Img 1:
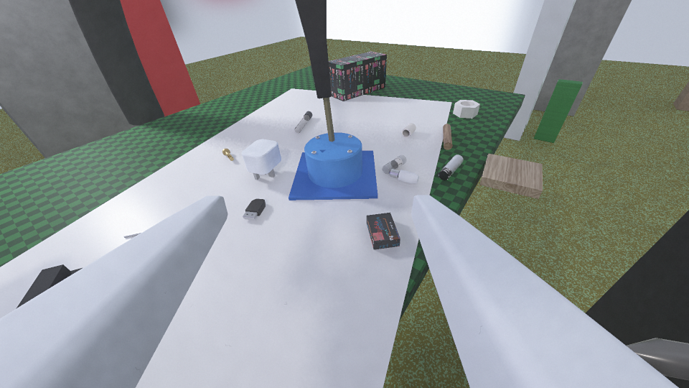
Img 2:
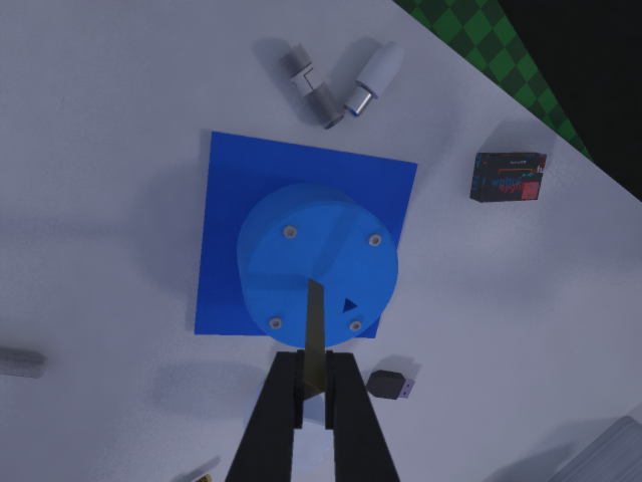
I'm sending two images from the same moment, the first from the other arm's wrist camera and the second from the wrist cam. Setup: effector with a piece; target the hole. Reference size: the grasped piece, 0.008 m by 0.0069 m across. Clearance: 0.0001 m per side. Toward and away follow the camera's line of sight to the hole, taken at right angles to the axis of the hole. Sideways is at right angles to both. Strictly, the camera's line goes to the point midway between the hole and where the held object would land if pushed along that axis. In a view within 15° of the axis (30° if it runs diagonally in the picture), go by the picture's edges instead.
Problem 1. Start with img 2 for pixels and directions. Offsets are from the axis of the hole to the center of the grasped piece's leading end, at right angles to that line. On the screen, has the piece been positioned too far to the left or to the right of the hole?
It has been positioned too far to the left.
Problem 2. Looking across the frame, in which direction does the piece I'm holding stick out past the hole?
To the left.
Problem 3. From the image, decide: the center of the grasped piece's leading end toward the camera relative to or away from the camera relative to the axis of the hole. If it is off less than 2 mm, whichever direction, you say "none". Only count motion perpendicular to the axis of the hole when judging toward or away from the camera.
Toward
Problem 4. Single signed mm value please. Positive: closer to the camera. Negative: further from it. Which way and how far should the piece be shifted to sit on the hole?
-21.2
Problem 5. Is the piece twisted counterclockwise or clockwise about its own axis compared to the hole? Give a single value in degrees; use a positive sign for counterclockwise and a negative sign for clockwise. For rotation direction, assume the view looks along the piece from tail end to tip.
+9
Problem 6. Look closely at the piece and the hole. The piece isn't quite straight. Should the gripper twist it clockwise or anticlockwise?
clockwise
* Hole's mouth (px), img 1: (322, 150)
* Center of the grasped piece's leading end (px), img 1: (332, 141)
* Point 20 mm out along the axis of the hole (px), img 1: (320, 136)
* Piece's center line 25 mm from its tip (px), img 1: (329, 122)
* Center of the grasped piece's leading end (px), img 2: (313, 285)
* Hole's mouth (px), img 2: (349, 305)
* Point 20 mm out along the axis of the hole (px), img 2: (363, 327)
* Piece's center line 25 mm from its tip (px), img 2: (312, 314)
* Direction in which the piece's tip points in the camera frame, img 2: [0.01, -0.38, 0.93]
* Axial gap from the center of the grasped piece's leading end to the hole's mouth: 2.3 mm
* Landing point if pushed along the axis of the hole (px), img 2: (312, 282)
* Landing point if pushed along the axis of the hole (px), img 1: (332, 142)
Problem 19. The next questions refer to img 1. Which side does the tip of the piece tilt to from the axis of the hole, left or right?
Right
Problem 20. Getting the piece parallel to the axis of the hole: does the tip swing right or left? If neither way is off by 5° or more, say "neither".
neither
